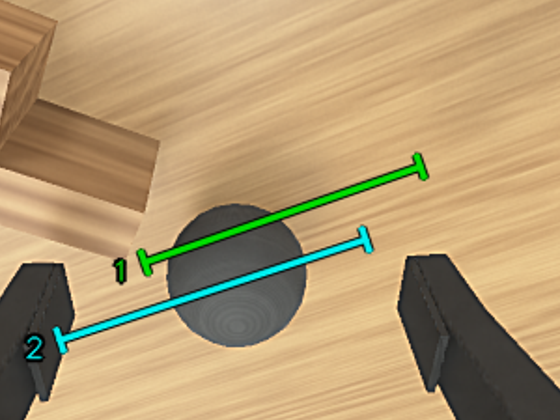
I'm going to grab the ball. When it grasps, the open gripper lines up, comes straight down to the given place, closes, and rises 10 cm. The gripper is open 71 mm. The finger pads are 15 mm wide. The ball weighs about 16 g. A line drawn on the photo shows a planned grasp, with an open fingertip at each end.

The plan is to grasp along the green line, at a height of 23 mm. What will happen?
A finger catches its edge, and pushes it aside.
